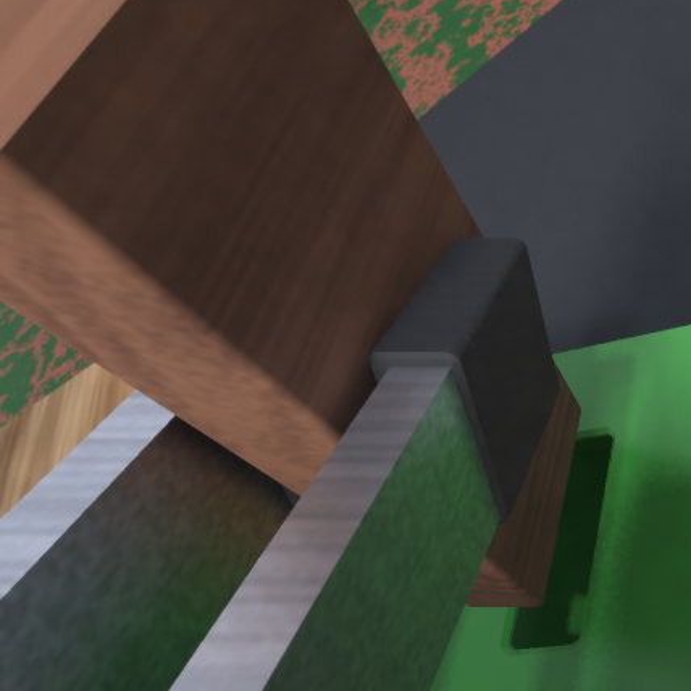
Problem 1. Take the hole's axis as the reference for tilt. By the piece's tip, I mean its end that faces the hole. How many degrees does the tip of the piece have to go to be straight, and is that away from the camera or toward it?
19°, toward the camera
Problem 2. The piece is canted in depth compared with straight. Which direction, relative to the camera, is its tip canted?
Away from the camera
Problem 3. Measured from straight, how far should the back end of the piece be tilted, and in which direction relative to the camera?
19°, away from the camera
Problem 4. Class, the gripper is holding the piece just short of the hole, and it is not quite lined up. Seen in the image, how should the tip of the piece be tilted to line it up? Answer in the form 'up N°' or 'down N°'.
up 8°
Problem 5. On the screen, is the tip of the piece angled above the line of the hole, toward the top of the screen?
No
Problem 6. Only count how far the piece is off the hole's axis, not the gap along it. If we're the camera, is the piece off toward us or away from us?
away from us
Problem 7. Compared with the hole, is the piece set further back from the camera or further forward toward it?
Further back
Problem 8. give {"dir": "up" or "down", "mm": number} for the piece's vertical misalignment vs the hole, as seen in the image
{"dir": "up", "mm": 2.4}
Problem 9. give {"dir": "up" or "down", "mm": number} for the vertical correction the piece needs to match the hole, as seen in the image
{"dir": "down", "mm": 2.4}
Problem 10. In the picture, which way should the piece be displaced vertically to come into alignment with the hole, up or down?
Down
